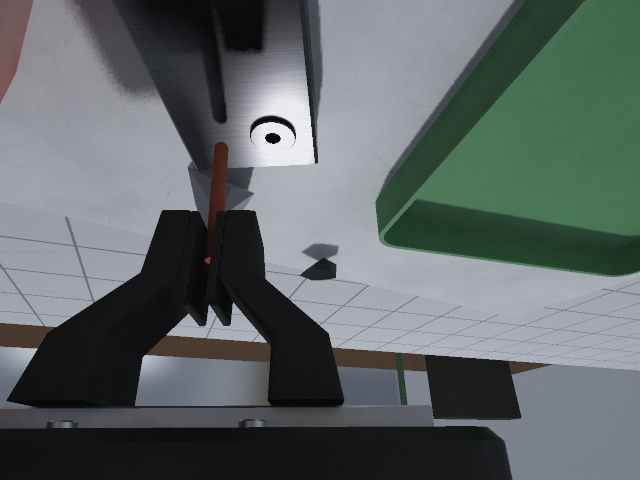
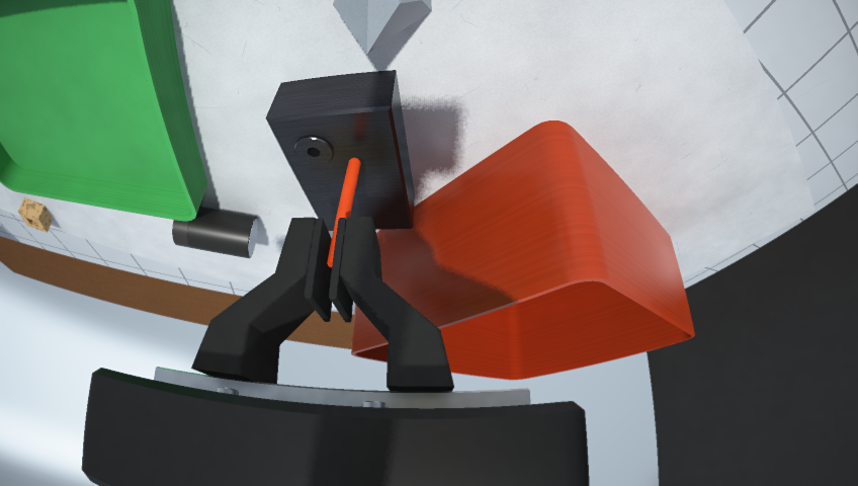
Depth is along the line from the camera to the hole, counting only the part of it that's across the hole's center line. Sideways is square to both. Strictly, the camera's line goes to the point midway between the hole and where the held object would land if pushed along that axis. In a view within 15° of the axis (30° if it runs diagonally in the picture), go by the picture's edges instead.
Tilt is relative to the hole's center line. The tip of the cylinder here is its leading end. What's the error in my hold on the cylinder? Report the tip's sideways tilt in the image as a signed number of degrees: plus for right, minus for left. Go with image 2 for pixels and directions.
2°
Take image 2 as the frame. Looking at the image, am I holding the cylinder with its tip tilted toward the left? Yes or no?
No
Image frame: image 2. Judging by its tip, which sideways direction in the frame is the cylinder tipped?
Right
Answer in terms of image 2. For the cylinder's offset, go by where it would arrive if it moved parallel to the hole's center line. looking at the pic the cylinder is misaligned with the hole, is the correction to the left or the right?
to the left
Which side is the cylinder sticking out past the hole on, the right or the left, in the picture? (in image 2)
right
